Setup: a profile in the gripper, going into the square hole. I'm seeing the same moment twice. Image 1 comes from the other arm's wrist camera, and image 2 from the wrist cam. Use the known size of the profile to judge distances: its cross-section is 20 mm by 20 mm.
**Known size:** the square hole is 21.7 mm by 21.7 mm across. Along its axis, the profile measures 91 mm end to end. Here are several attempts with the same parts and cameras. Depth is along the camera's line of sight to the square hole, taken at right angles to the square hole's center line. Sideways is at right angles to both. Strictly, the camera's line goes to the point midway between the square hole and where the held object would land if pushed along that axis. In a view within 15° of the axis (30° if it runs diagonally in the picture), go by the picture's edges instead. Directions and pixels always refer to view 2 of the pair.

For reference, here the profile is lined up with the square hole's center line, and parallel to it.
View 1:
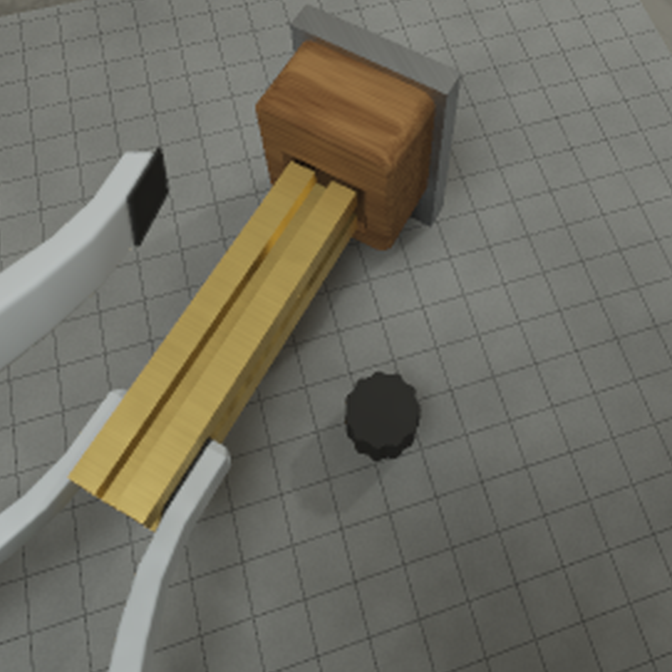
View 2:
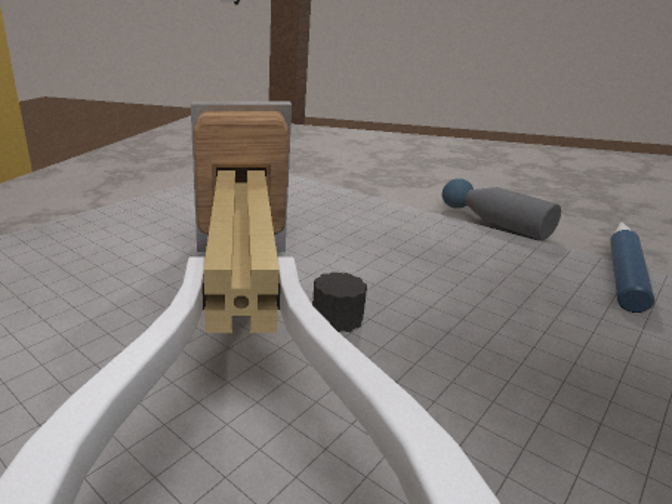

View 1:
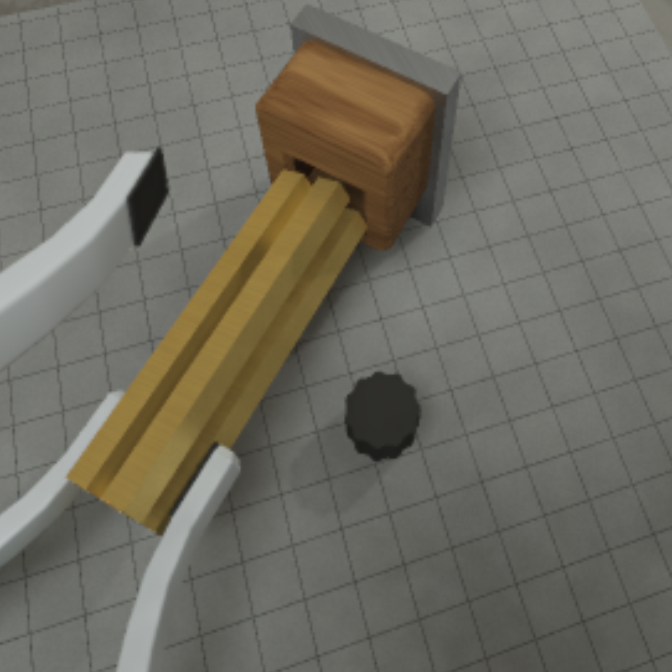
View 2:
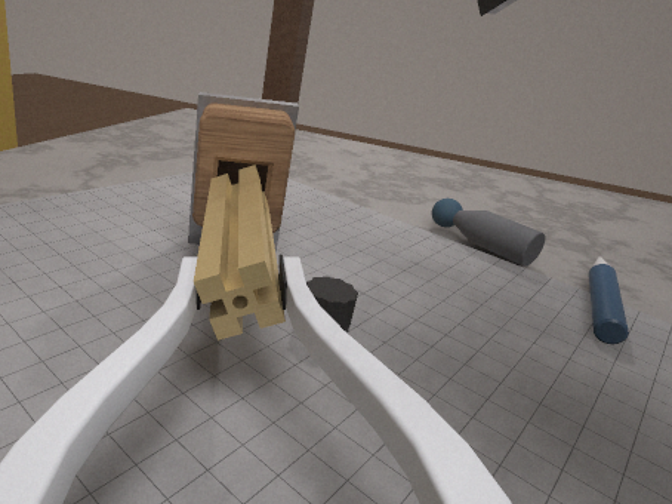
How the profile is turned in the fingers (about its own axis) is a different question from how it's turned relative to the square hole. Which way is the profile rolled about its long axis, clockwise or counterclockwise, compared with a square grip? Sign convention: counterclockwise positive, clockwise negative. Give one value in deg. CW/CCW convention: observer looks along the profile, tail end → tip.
18
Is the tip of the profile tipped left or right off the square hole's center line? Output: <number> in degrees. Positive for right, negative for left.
0
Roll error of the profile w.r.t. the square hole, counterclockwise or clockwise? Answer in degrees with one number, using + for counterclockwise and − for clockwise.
24
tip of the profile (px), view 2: [240, 192]
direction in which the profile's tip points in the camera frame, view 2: [0.00, -0.44, 0.90]

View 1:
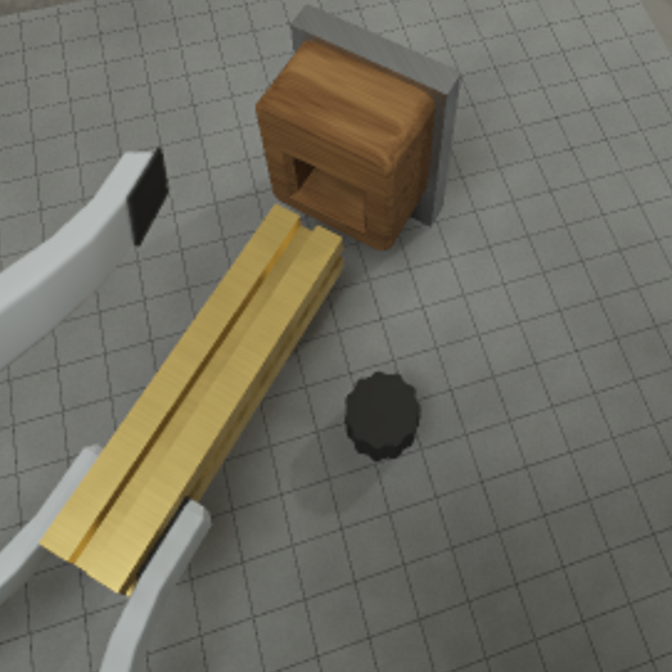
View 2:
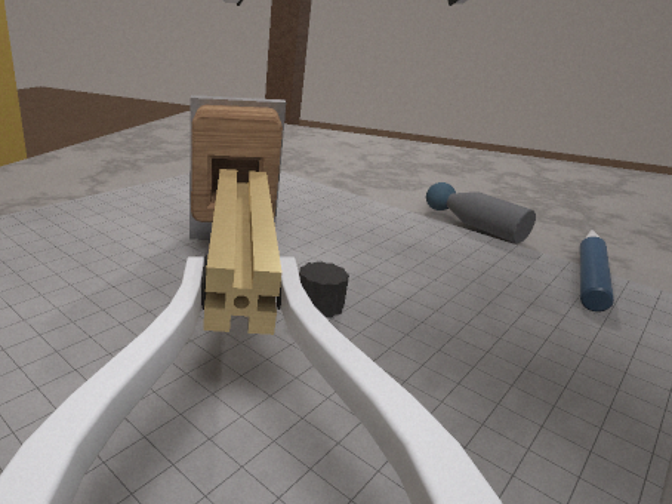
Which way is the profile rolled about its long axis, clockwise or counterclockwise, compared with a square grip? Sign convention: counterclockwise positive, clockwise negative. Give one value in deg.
-4
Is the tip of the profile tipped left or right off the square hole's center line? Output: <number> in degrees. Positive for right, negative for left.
0
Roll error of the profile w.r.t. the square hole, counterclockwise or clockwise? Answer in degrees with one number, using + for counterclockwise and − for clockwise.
-2
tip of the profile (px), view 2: [241, 192]
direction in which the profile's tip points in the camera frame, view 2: [0.00, -0.44, 0.90]

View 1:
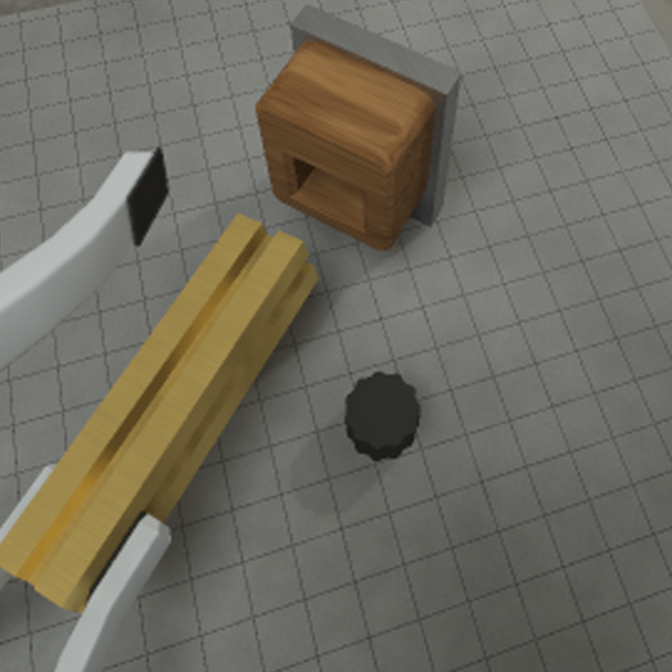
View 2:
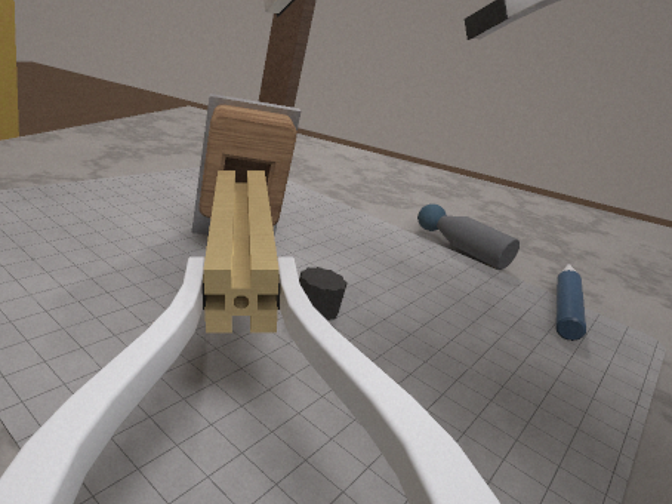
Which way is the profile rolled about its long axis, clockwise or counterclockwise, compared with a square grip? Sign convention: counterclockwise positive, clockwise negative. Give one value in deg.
0
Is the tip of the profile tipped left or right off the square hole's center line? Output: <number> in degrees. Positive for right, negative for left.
0
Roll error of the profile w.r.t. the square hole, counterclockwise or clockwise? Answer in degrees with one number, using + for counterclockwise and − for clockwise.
9
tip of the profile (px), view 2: [241, 192]
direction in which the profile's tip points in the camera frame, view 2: [0.00, -0.44, 0.90]

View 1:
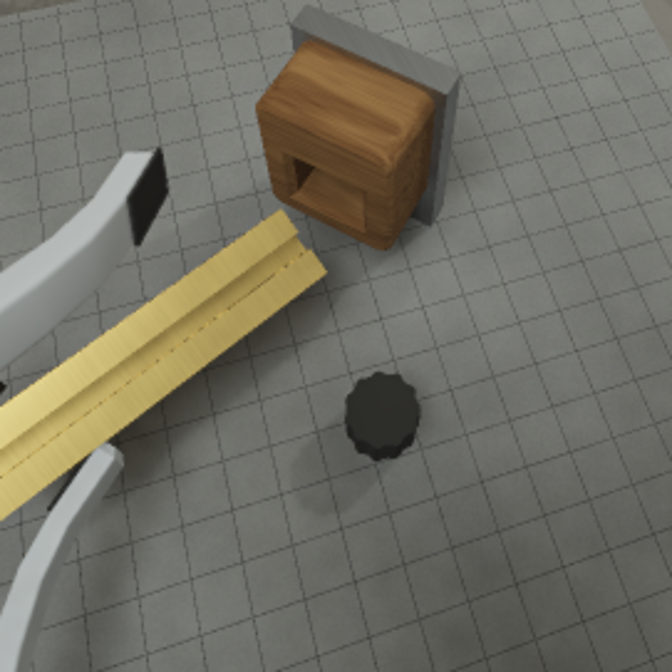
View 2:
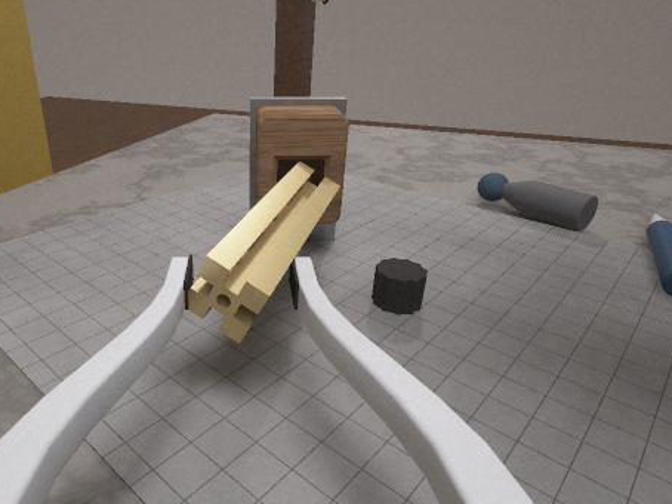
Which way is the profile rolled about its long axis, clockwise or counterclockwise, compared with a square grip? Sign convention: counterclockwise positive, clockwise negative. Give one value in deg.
-26
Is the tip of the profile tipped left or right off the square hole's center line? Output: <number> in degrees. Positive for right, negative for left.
21
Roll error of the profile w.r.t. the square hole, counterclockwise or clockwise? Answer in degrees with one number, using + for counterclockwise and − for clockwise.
-26
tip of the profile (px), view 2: [308, 192]
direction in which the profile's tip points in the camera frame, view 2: [0.37, -0.43, 0.82]

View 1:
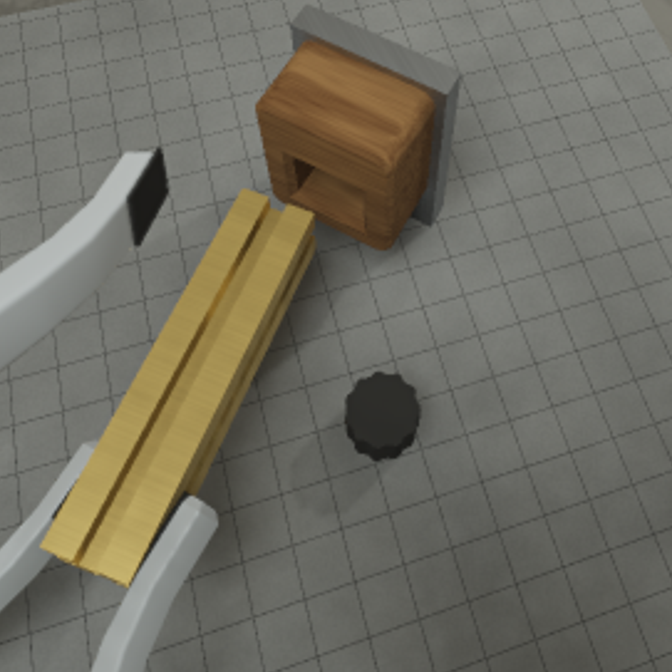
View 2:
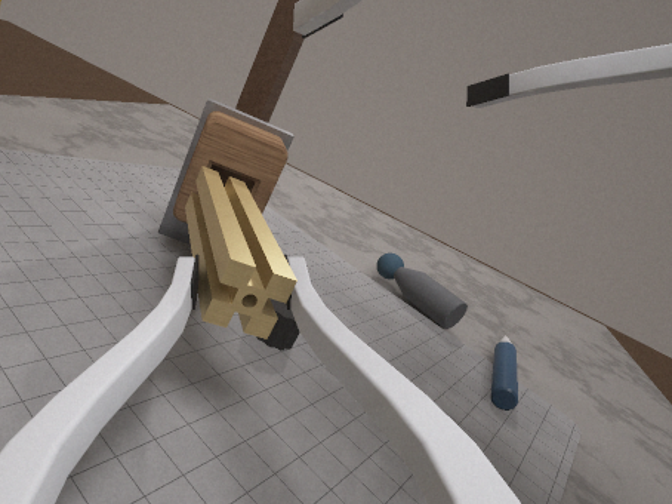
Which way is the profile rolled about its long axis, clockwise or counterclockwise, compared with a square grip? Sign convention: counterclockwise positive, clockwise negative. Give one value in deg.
-24
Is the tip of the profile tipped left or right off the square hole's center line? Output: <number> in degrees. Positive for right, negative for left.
-8
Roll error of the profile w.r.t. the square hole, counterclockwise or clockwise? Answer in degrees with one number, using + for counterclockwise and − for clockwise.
-1
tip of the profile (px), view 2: [214, 194]
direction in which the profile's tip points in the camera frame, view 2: [-0.15, -0.43, 0.89]
